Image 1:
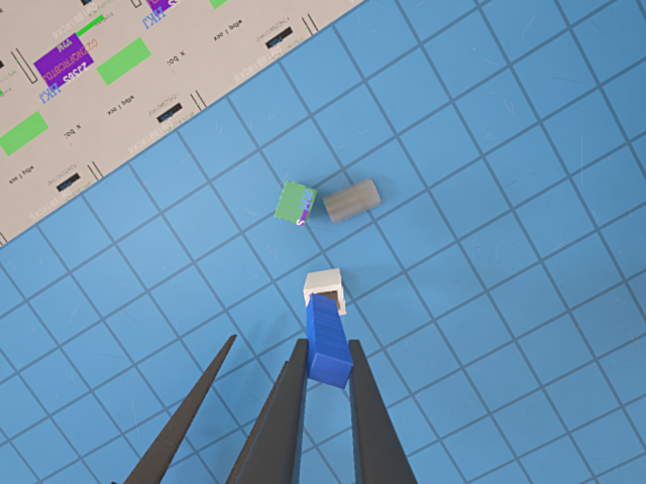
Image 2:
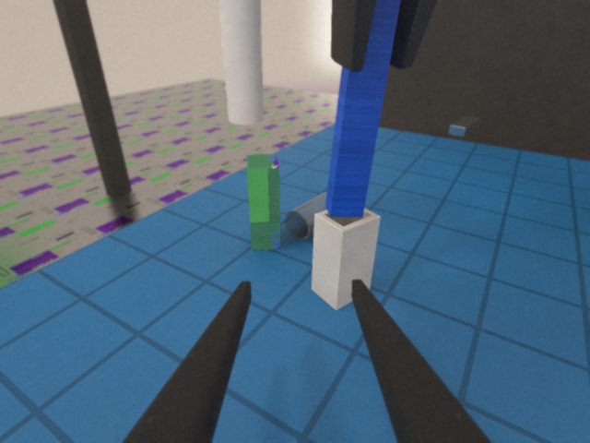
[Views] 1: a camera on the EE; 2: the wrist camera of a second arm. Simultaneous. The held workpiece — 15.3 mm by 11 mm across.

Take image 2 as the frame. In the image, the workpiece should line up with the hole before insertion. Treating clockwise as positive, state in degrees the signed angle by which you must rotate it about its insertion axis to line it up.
-29°

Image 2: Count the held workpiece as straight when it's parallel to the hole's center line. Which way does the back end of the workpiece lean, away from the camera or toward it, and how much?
Away from the camera, 3 degrees.

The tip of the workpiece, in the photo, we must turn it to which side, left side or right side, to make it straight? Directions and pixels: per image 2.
right

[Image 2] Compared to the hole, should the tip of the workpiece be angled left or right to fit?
Right.

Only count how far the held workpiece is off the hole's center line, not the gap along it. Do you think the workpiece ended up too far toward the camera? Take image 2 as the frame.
Yes

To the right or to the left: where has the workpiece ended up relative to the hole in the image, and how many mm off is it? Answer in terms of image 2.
To the left, 2.0 mm

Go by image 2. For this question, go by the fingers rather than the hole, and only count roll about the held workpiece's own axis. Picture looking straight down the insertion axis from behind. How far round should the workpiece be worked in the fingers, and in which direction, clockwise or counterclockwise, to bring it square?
18° counterclockwise
